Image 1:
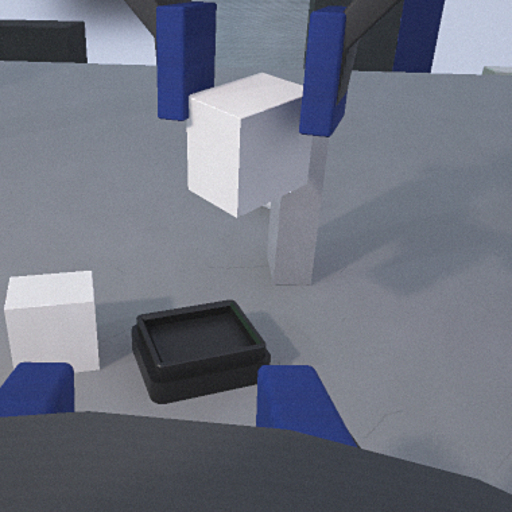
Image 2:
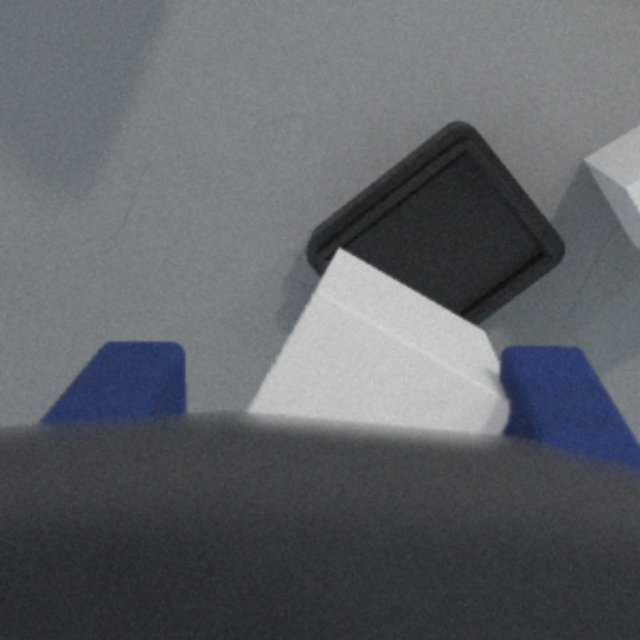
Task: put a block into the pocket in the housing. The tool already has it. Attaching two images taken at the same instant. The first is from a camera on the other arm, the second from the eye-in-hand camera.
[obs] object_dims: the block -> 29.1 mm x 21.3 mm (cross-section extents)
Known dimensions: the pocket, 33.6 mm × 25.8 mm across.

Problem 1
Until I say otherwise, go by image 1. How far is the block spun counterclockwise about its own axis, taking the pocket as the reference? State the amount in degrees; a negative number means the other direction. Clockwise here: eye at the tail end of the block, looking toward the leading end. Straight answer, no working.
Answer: 22

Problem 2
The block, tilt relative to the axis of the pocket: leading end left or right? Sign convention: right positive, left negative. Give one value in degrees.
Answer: 1

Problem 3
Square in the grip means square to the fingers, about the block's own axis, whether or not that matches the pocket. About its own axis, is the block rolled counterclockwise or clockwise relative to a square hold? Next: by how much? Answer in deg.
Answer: clockwise, 29 degrees

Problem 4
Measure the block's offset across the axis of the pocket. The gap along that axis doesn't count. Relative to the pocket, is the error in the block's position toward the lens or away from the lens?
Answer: Toward the lens

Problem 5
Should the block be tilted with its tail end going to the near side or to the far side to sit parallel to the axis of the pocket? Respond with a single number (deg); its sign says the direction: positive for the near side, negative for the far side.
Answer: -9

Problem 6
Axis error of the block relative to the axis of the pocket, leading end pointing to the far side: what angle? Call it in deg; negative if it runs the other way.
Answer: 9

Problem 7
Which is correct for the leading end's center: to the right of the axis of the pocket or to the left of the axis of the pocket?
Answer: right

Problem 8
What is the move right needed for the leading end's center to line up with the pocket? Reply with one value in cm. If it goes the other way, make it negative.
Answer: -1.40
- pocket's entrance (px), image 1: x=199, y=329
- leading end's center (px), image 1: x=247, y=187
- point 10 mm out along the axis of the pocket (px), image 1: x=199, y=305
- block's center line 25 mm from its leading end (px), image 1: x=251, y=107
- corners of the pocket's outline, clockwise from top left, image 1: x=144, y=317, x=229, y=303, x=257, y=342, x=163, y=360
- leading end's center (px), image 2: x=355, y=387
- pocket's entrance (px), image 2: x=437, y=259
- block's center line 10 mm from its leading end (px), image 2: x=350, y=413
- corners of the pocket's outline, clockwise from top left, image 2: x=329, y=261, x=465, y=156, x=546, y=257, x=411, y=358
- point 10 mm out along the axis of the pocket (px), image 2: x=441, y=275
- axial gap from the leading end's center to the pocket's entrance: 5.60 cm
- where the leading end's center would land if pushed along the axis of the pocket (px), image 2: x=362, y=258
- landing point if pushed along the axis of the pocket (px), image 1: x=238, y=339
